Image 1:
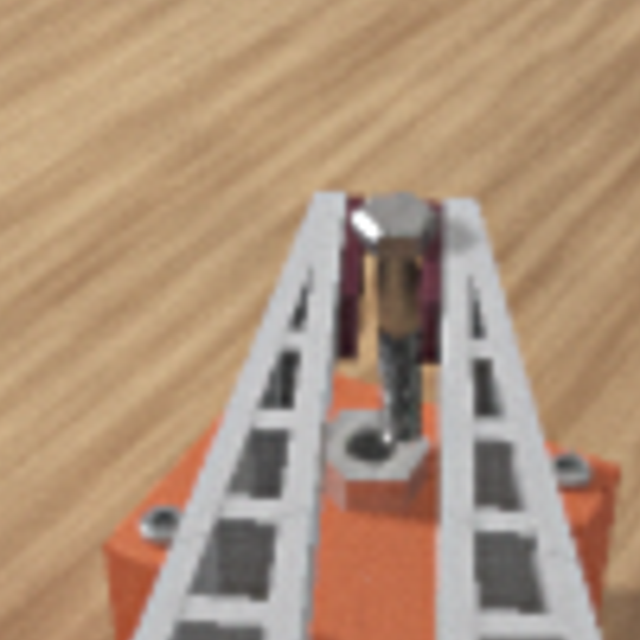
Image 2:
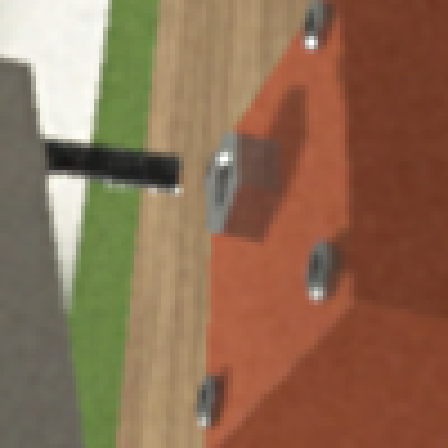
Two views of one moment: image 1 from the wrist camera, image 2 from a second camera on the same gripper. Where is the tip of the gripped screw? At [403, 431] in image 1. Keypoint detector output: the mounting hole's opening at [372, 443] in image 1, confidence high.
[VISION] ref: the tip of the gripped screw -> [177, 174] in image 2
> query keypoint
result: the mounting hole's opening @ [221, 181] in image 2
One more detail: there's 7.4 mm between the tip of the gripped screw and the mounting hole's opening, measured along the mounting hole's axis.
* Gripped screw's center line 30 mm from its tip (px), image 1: [395, 228]
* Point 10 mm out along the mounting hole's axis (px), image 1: [374, 382]
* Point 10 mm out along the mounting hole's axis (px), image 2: [146, 165]
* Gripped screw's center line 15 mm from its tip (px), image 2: [57, 157]
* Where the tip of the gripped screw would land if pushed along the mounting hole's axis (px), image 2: [235, 187]
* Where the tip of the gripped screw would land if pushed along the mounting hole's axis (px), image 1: [401, 476]
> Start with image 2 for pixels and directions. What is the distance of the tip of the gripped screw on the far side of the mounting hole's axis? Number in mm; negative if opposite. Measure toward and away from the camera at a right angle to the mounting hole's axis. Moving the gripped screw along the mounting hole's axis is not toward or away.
-6.8
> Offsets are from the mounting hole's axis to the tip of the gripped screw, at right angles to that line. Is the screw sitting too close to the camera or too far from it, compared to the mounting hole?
Too close
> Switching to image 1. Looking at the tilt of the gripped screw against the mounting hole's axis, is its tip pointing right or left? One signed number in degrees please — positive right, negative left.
3
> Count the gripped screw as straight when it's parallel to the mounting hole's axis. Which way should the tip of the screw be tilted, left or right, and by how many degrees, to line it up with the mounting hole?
Left, 3 degrees
